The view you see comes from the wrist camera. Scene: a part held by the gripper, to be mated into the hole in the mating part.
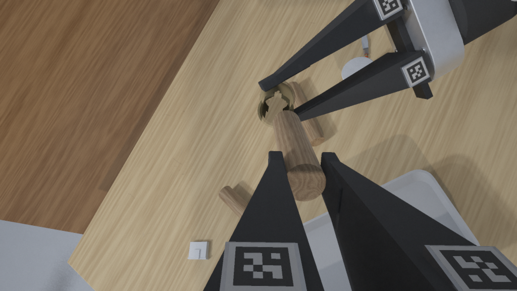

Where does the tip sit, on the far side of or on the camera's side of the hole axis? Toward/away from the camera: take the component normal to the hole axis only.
far side
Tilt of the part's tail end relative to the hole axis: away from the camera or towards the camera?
towards
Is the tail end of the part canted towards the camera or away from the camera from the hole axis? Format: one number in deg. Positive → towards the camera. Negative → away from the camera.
3
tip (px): [286, 123]
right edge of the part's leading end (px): [300, 124]
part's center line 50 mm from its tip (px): [294, 148]
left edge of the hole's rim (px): [261, 110]
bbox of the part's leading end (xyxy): [272, 110, 300, 136]
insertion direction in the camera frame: [0.09, -0.39, 0.92]
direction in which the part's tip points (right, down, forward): [-0.01, -0.35, 0.94]
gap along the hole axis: 1 mm
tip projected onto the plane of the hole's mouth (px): [286, 122]
